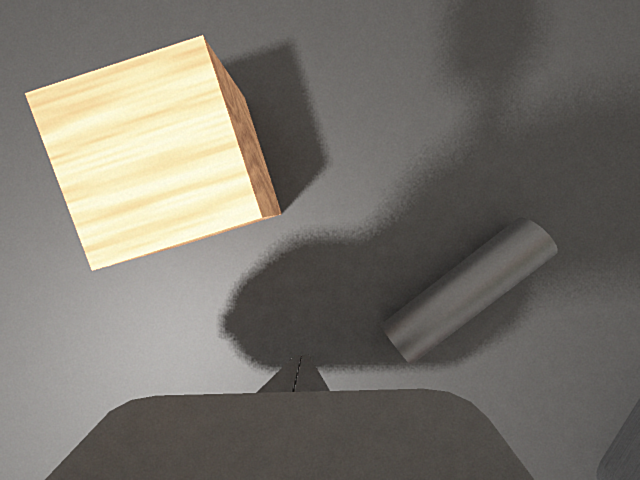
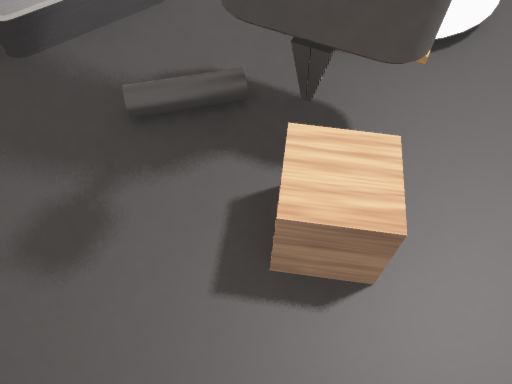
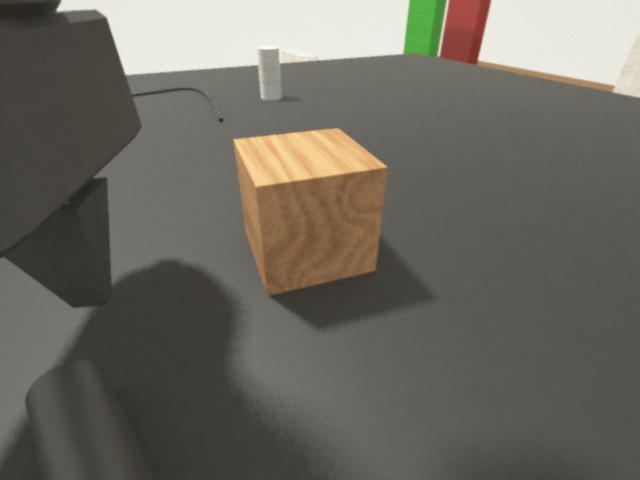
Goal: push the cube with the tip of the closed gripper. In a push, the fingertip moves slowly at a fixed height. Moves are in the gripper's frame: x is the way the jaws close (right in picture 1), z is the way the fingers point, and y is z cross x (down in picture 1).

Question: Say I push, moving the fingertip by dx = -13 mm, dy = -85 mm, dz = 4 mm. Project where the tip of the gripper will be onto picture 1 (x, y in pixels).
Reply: [269, 191]

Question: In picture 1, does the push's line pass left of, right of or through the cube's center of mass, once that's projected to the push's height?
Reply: Right of it

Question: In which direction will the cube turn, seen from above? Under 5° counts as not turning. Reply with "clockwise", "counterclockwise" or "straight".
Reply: counterclockwise
